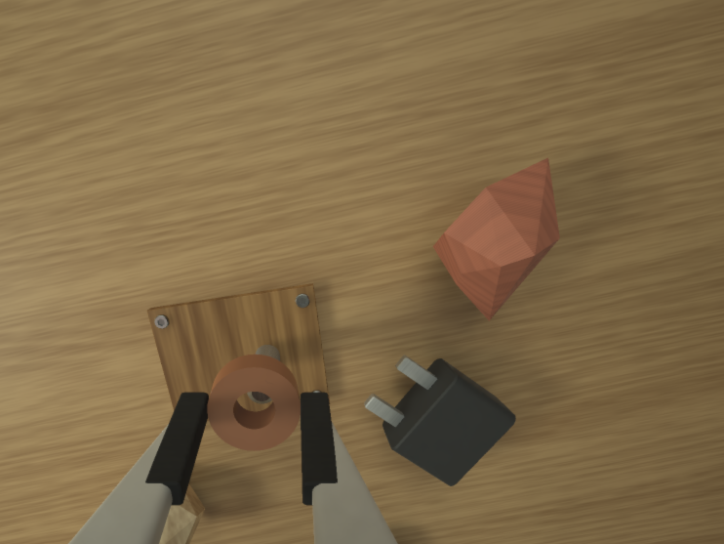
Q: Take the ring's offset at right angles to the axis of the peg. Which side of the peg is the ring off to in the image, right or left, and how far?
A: Left, 2 mm

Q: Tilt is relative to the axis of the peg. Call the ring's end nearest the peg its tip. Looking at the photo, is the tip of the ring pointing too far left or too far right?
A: It's pointing too far left.

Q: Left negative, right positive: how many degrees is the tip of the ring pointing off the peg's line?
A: -3°

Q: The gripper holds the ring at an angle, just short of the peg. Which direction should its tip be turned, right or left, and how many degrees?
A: Right, 3 degrees
